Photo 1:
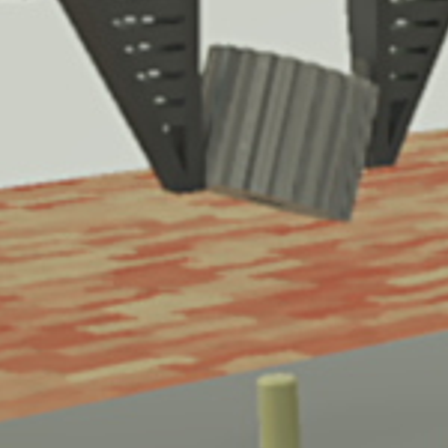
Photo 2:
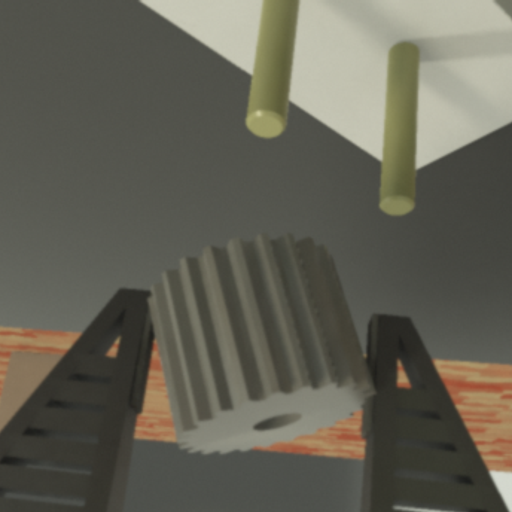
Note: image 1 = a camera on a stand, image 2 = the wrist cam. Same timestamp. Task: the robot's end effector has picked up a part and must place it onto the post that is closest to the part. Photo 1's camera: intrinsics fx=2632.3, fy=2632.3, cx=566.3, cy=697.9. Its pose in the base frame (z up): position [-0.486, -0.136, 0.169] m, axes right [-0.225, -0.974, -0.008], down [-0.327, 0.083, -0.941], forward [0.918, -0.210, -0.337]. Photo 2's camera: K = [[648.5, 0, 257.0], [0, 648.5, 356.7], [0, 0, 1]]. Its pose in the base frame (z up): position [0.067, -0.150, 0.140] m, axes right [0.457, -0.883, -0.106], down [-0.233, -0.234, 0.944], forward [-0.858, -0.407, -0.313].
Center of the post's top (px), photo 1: (277, 377)
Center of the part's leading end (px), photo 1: (265, 201)
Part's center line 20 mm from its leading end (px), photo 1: (289, 88)
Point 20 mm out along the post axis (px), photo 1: (272, 266)
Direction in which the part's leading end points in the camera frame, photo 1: [-0.23, 0.97, 0.09]
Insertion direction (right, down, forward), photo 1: [0.01, 0.94, 0.34]
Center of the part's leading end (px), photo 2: (241, 286)
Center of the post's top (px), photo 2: (265, 126)
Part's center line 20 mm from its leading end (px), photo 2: (271, 400)
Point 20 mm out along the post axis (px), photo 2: (253, 225)
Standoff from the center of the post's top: 31.5 mm
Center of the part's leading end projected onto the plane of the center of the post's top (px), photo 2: (261, 125)
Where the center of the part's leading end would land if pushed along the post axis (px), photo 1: (273, 378)

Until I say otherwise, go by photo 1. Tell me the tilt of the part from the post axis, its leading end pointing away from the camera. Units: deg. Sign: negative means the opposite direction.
-13

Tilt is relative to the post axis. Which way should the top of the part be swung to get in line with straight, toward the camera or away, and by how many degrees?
Toward the camera, 13°
